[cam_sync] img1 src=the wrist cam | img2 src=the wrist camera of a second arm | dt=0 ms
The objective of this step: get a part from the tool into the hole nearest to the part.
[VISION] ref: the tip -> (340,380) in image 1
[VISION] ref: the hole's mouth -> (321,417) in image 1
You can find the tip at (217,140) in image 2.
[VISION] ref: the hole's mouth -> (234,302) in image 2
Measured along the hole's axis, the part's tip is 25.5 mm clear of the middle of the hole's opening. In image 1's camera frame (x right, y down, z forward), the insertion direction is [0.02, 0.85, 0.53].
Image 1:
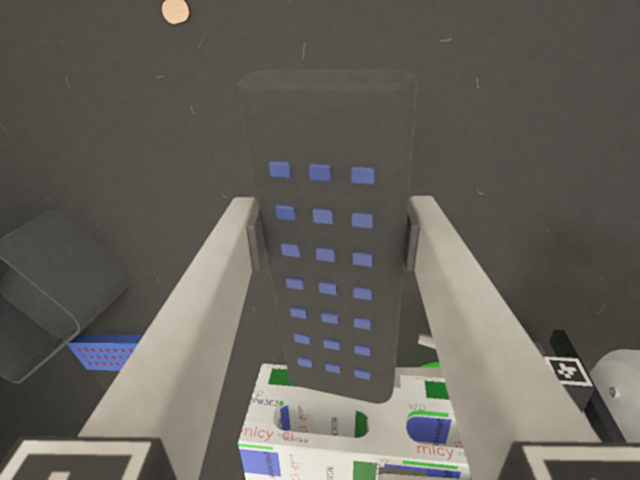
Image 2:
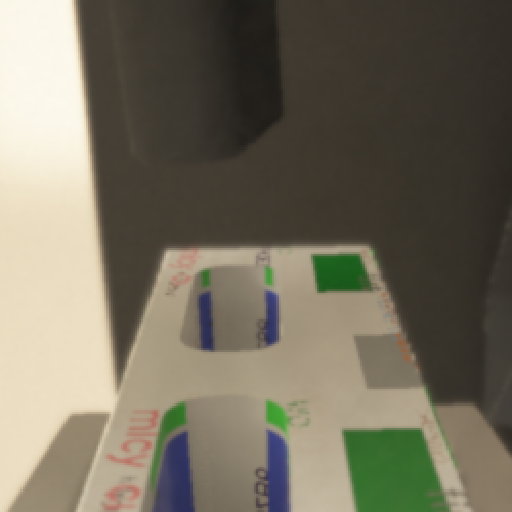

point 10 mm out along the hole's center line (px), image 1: (321,402)
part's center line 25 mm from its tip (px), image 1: (337,335)
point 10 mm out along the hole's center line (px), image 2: (231,240)
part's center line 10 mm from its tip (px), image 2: (208,57)
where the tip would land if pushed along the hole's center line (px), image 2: (225,319)
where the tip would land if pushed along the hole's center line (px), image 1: (339,421)

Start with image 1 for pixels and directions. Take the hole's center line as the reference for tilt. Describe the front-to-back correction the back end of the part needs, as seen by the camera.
Leaning away from the camera

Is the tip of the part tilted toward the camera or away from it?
away

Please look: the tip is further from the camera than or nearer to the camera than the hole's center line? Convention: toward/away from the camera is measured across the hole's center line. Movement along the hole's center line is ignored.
nearer

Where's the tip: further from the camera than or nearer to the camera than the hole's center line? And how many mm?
1.8 mm nearer

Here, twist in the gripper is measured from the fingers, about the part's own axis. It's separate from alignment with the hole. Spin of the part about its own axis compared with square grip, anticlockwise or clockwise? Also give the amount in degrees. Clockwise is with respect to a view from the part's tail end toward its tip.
15° clockwise

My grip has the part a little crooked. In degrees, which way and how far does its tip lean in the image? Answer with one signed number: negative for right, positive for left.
-2°

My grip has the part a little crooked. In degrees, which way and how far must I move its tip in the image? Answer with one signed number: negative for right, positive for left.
2°

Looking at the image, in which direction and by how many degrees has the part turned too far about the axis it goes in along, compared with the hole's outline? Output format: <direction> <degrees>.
clockwise 10

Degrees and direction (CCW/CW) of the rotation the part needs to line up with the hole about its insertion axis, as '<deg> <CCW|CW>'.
10 CCW

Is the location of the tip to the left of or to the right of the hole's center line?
right

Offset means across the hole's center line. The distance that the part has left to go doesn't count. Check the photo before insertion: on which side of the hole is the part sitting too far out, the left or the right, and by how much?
The right, 7.4 mm

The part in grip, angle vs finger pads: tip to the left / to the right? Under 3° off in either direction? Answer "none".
none

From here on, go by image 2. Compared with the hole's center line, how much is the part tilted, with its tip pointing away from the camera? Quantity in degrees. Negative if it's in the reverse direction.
-2

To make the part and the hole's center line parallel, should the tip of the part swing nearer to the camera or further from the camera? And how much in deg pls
2° further
